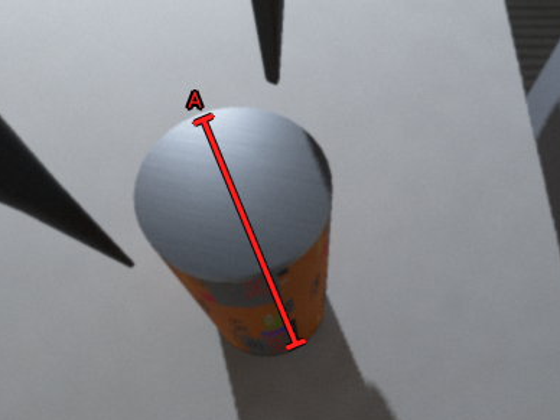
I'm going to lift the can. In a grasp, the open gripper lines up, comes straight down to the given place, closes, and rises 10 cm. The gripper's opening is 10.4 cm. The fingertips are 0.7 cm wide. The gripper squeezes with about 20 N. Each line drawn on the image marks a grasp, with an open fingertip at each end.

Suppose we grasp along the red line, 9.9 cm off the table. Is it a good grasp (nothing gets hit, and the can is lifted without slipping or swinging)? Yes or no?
Yes
